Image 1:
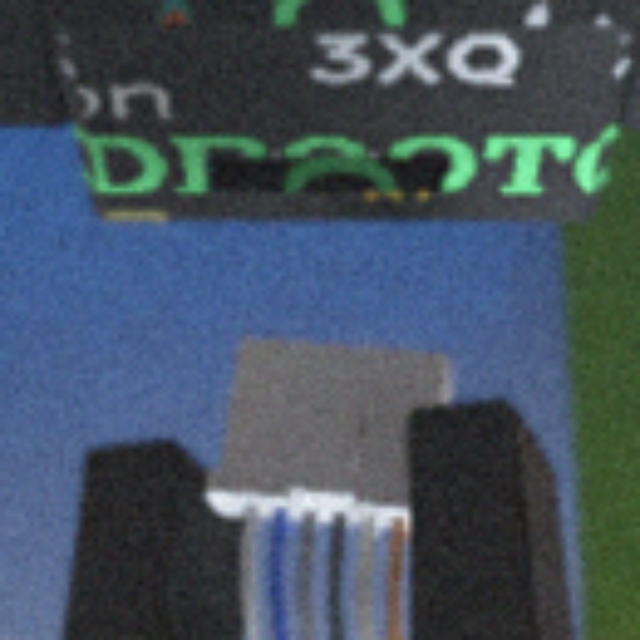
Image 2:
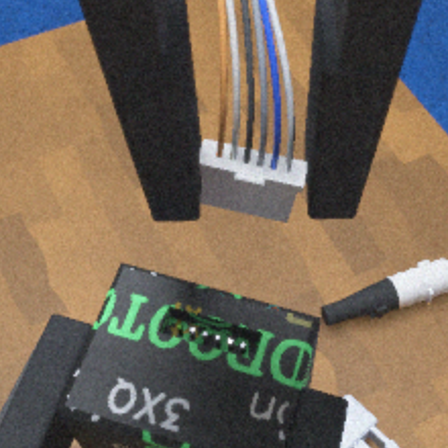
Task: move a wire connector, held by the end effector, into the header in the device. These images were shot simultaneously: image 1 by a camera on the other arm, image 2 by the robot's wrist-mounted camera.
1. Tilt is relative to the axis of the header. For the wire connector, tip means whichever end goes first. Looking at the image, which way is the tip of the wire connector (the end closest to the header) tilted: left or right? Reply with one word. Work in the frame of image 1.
right
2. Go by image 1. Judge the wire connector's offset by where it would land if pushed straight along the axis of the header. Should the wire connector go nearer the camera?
Yes
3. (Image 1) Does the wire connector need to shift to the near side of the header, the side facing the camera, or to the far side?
near
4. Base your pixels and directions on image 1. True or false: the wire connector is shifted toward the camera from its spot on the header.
False
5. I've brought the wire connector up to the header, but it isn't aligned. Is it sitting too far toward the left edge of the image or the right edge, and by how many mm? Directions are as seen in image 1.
The right edge, 1.8 mm
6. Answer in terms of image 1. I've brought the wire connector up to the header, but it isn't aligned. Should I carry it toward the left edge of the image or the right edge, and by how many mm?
The left edge, 1.8 mm
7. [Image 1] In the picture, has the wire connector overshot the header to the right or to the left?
It has overshot to the right.
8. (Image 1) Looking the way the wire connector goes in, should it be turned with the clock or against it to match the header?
With it
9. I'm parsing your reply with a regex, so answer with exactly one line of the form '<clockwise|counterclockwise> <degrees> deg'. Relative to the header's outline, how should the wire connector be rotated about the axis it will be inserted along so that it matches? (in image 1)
clockwise 6.5 deg
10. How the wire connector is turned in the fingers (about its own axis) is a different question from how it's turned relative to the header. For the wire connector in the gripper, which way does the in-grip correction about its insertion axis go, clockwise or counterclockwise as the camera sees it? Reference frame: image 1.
counterclockwise
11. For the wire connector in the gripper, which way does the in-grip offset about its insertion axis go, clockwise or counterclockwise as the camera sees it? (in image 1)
clockwise
